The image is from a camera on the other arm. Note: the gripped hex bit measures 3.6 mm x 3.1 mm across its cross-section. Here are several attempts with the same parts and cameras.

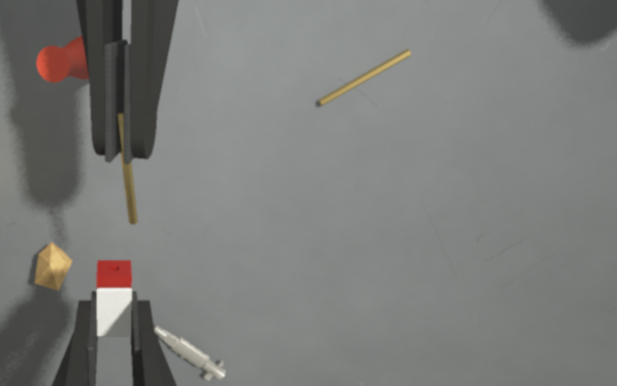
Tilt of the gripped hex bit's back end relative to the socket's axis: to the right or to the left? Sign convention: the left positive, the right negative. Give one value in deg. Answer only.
6.9
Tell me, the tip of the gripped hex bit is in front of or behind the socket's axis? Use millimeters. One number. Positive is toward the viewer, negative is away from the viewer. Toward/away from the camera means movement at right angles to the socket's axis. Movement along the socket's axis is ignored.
-7.6
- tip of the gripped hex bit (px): (133,223)
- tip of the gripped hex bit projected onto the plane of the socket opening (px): (132,259)

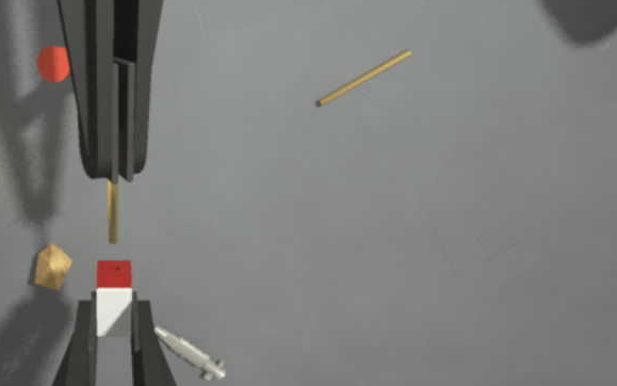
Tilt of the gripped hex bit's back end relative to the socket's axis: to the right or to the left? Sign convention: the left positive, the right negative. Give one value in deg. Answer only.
0.0
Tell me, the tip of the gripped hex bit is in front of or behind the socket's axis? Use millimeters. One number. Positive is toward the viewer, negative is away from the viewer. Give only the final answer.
0.0
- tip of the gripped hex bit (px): (113,242)
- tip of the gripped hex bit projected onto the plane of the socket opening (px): (113,268)
